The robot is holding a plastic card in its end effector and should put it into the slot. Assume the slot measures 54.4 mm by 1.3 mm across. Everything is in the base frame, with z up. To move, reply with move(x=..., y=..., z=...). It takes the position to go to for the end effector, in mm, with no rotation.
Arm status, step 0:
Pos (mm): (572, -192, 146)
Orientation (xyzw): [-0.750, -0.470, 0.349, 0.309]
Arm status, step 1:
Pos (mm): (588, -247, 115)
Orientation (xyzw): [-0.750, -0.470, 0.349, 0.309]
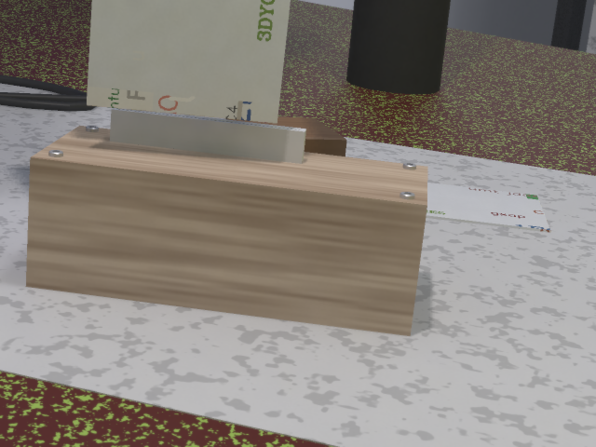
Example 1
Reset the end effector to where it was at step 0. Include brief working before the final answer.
Now at (588, -247, 115)
Move by (-16, 55, 31)
x: 588 - 16 = 572
y: -247 + 55 = -192
z: 115 + 31 = 146
So: move(x=572, y=-192, z=146)

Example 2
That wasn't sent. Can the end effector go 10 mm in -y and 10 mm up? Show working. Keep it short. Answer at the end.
Now at (588, -247, 115)
Move by (0, -10, 10)
x: 588 + 0 = 588
y: -247 - 10 = -257
z: 115 + 10 = 125
So: move(x=588, y=-257, z=125)
